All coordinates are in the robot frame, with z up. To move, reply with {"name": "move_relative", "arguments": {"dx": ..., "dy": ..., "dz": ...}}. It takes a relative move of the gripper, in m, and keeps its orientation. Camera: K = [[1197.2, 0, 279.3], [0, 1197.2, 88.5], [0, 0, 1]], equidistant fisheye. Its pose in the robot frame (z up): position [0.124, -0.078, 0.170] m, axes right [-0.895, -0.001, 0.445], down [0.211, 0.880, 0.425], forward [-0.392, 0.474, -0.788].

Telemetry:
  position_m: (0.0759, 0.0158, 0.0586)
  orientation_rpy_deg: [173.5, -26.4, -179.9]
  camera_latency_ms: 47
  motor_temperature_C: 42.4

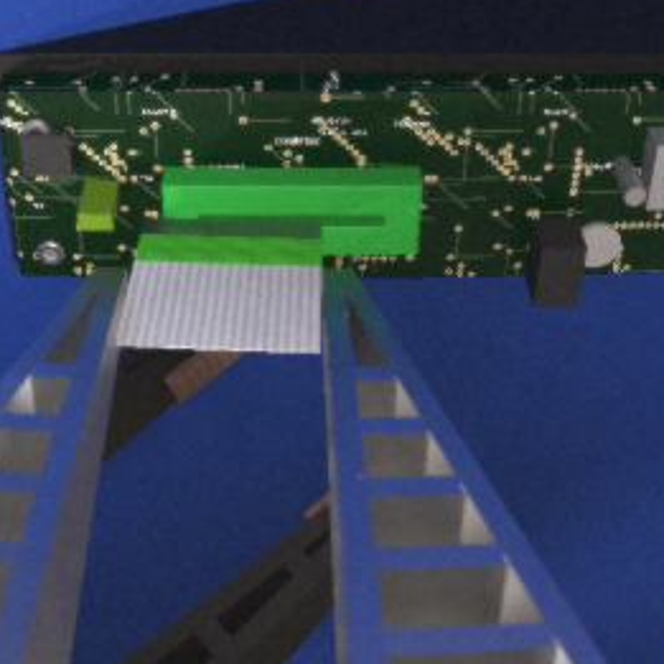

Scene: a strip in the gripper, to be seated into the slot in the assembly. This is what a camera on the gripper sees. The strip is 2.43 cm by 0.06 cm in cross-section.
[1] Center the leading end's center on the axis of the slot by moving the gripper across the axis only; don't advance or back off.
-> {"name": "move_relative", "arguments": {"dx": -0.0072, "dy": 0.0006, "dz": 0.0036}}
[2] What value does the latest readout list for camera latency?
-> 47 ms
